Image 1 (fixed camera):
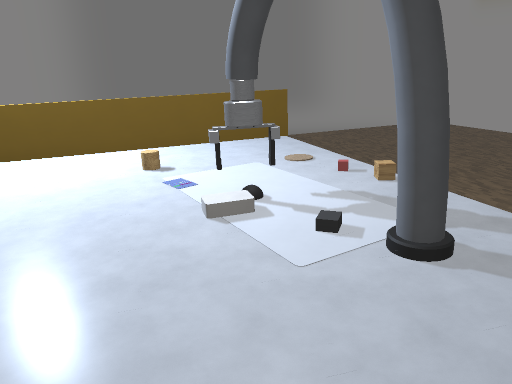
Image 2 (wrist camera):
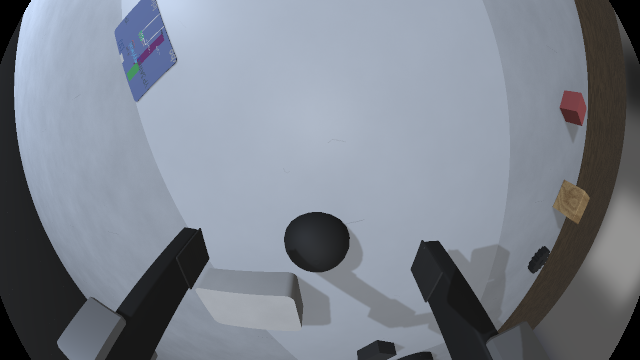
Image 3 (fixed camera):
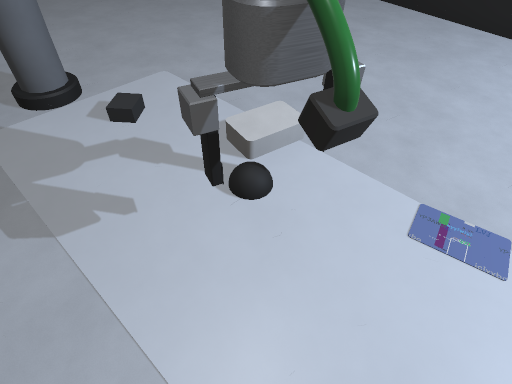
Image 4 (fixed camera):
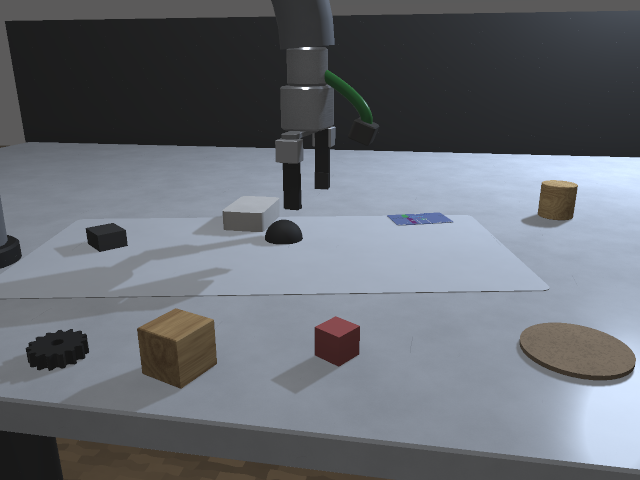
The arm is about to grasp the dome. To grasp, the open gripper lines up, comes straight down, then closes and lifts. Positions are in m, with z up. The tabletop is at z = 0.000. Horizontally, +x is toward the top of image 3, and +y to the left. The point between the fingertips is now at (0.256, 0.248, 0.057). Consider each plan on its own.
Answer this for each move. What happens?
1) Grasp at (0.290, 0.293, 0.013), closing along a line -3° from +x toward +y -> A finger hits the bar of soap on the way in.
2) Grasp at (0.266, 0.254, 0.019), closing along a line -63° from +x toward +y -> It slips out as the fingers close.
